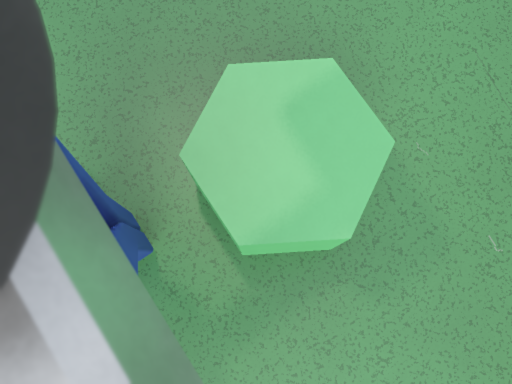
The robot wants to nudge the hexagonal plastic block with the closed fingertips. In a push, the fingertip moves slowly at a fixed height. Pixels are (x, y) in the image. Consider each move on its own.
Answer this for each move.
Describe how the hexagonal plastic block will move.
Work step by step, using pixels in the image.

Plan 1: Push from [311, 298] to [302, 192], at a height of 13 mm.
Center of mass: [283, 164]
Looking along the push, its line passes 7 mm right of the center of mass.
Pushing on the right turns it counterclockwise.
Answer: It slides, and turns counterclockwise by about 25° (seen from above).

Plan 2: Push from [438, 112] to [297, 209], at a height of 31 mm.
Center of mass: [283, 164]
Looking along the push, its line passes 17 mm left of the center of mass.
Pushing on the left turns it clockwise.
Answer: It slides, and turns clockwise by about 30° (seen from above).

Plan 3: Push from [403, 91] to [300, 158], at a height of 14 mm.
Center of mass: [283, 164]
The line of the push goes through the center of mass.
That leaves almost no lever to turn it.
Answer: It slides along with almost no turn.

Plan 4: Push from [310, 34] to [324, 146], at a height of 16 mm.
Center of mass: [283, 164]
Looking along the push, its line passes 16 mm left of the center of mass.
Pushing on the left turns it clockwise.
Answer: It slides, and turns clockwise by about 30° (seen from above).

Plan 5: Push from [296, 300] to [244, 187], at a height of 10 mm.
Center of mass: [283, 164]
Looking along the push, its line passes 16 mm left of the center of mass.
Pushing on the left turns it clockwise.
Answer: It slides, and turns clockwise by about 25° (seen from above).

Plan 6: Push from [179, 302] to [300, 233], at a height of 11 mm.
Center of mass: [283, 164]
Looking along the push, its line passes 24 mm right of the center of mass.
Pushing on the right turns it counterclockwise.
Answer: It slides, and turns counterclockwise by about 25° (seen from above).
